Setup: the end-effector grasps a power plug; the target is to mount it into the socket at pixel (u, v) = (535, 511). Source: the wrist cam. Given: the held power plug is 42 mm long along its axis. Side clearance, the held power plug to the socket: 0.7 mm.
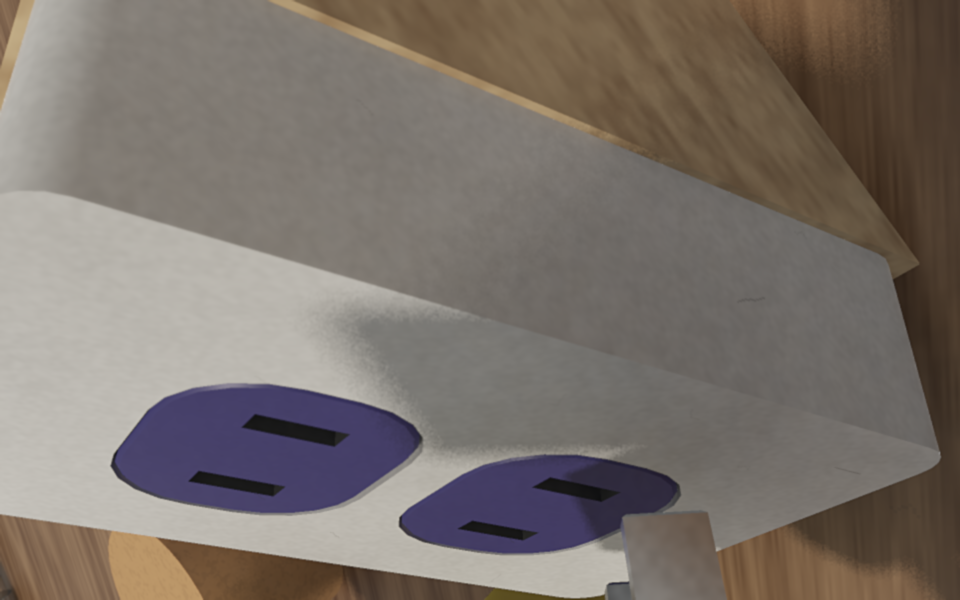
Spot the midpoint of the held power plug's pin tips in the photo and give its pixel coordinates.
[651, 550]

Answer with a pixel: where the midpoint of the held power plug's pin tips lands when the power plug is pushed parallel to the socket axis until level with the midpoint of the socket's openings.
[642, 464]

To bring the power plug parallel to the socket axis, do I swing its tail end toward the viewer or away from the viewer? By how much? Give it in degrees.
Away, 7°

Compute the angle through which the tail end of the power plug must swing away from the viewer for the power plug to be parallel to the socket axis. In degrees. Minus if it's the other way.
+7

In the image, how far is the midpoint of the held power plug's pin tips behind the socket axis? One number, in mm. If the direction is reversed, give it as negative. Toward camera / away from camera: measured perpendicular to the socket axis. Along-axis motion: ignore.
-10

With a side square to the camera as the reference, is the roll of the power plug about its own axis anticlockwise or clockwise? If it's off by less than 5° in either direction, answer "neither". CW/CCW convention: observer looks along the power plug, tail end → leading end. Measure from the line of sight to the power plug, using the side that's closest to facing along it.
Clockwise

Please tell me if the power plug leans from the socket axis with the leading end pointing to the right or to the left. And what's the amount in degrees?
Left, 3°

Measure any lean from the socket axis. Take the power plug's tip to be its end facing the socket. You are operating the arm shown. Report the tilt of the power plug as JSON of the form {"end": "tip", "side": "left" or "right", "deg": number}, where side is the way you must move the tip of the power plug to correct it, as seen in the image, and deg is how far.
{"end": "tip", "side": "right", "deg": 3}

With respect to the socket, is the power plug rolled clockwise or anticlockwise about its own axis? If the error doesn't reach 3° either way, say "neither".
Anticlockwise

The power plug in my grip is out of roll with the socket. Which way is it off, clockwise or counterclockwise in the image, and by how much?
Counterclockwise, by 32°.

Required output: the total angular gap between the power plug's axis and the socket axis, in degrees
7°
